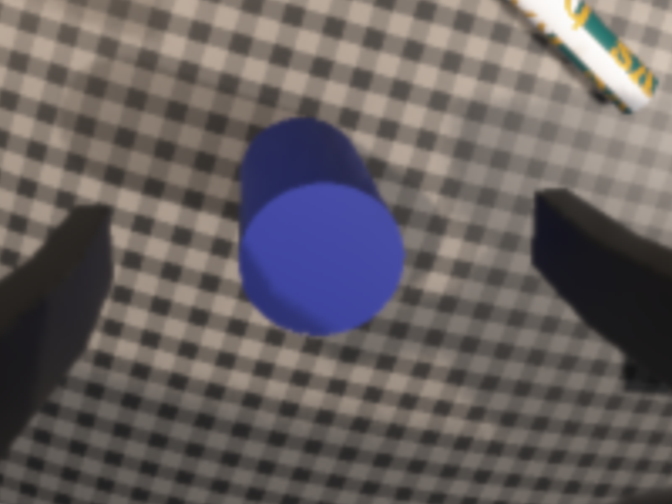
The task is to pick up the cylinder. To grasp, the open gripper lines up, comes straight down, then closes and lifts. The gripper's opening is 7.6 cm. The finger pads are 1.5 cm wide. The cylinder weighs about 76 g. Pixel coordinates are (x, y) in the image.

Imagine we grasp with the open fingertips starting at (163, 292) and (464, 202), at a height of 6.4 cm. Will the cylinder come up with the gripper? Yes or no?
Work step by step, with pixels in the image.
Way in: clear.
The fingers overlap it by 1.0 cm from their tips.
Width at the pads: 3.7 cm
Once gripped, the pads press on it head-on.
Weight: about 76 g
Center of mass: (310, 212), 0.1 cm horizontally from the middle of where it's gripped
The pads can hold that.
Answer: Yes
